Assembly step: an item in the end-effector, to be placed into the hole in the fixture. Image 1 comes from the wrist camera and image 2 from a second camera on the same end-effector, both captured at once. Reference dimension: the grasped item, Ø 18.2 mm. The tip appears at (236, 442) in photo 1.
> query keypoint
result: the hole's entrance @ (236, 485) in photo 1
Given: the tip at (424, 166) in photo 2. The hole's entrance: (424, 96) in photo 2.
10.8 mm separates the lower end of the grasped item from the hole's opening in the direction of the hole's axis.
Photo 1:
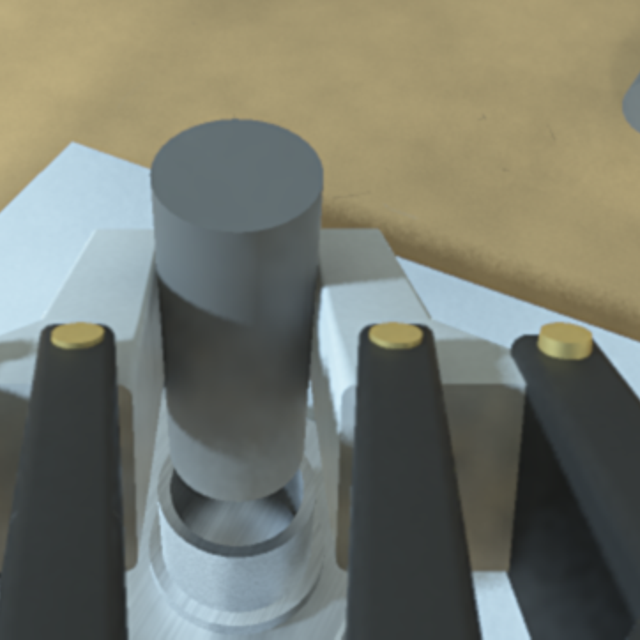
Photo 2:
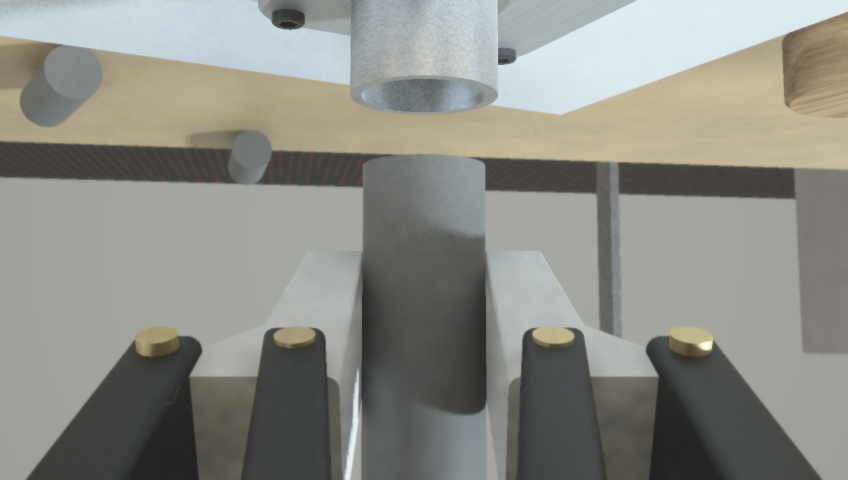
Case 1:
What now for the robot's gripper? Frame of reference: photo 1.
It's lined up and straight, so slide it straight in.
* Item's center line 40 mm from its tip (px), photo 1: (236, 226)
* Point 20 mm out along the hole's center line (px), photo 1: (236, 398)
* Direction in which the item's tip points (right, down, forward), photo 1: [0.00, 0.73, 0.68]
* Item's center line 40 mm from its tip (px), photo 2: (424, 438)
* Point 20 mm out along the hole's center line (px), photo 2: (424, 227)
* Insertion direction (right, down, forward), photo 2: [0.00, -0.99, 0.11]
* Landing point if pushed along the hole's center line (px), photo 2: (424, 96)
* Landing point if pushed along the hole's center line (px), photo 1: (236, 488)
